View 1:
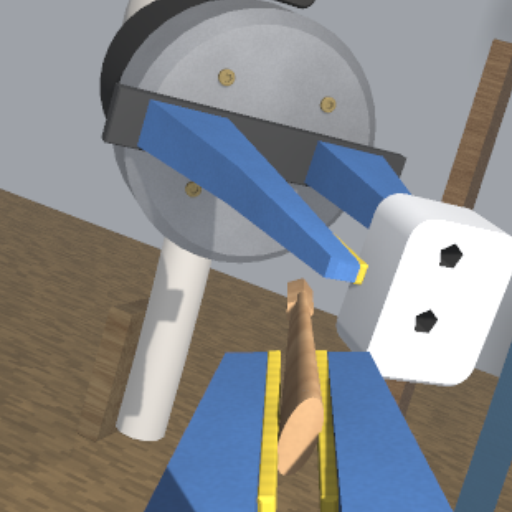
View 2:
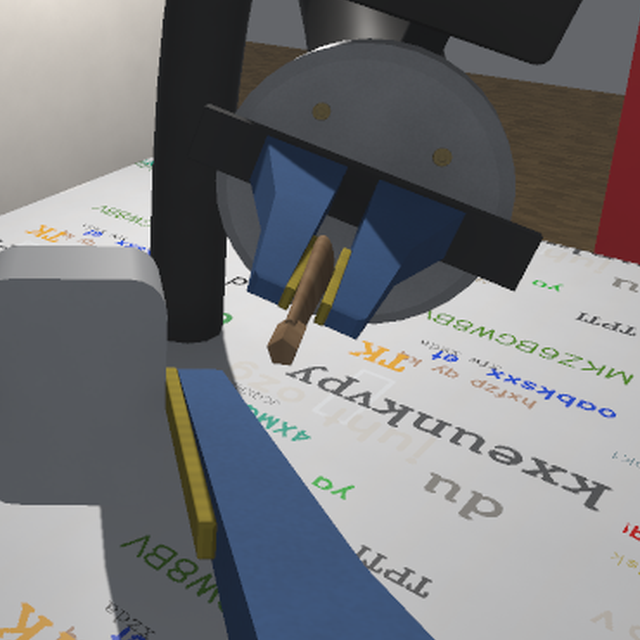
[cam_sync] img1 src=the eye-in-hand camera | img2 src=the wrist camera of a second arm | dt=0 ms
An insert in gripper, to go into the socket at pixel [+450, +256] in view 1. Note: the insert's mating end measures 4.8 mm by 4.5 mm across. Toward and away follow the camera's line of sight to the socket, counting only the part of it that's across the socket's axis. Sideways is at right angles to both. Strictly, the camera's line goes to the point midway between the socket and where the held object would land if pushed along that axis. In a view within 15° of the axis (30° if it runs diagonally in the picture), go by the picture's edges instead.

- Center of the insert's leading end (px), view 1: (298, 289)
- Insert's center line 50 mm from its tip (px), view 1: (299, 432)
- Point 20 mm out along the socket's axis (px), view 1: (507, 301)
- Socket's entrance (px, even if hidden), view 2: (95, 284)
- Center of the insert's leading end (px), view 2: (281, 353)
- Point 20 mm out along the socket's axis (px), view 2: (94, 245)
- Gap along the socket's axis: 0.001 m
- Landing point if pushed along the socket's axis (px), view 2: (282, 355)
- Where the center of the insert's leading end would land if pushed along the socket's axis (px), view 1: (297, 287)

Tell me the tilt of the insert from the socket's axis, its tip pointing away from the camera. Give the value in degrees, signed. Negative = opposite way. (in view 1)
18

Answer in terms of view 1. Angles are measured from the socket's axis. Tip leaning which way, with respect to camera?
Away from the camera.

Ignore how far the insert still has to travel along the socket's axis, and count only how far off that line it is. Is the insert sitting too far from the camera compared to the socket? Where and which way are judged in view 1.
No

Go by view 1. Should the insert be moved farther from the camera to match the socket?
Yes

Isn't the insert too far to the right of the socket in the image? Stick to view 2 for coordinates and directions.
Yes

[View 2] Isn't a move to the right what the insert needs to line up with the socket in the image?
No
